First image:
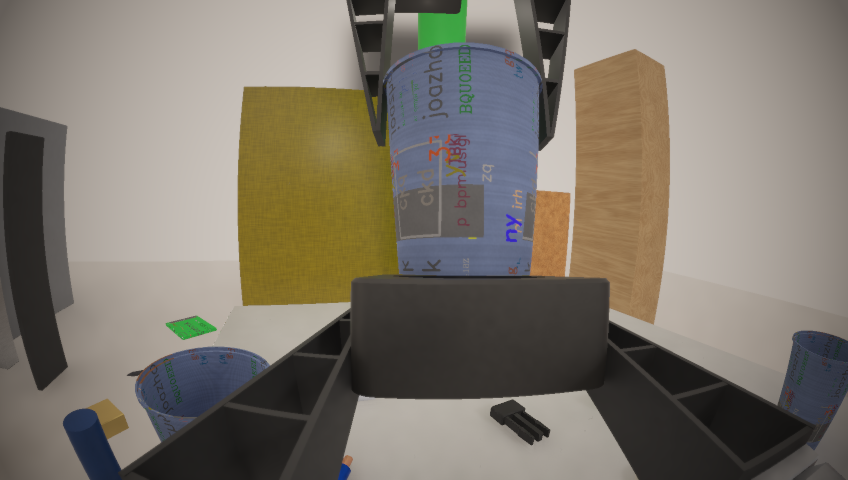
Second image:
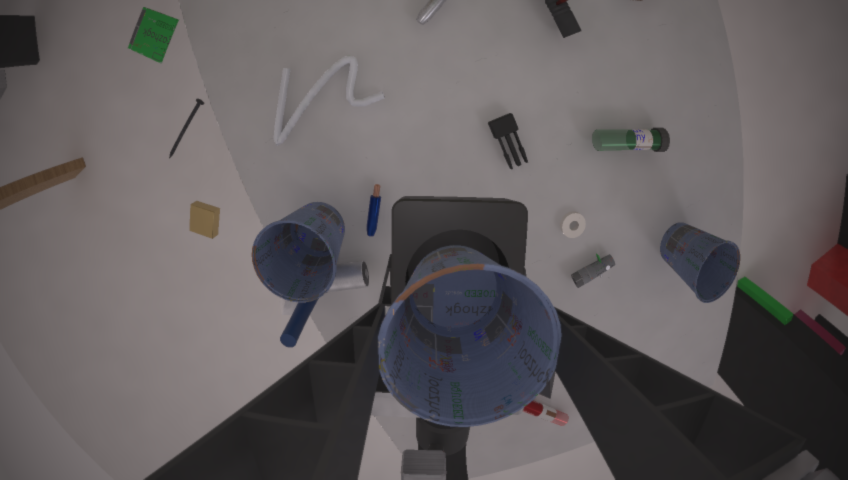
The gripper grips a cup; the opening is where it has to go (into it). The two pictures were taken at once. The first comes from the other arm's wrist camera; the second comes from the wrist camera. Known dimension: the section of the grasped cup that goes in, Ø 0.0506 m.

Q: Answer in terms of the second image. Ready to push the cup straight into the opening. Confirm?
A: Yes. It's lined up and straight, so push it straight in.

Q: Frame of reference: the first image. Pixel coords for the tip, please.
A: (464, 274)

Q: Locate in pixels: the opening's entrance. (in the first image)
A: (468, 276)

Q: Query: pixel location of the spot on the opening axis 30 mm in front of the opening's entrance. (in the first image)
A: (468, 202)

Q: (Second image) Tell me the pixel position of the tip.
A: (454, 288)

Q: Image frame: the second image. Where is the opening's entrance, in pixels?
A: (458, 282)

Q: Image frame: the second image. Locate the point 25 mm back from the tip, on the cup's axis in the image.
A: (458, 303)

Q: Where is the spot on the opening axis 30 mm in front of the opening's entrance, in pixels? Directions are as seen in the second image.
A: (464, 300)

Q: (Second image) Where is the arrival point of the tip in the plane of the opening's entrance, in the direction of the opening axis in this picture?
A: (454, 288)

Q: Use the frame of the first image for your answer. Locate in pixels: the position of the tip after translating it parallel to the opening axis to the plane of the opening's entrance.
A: (464, 276)
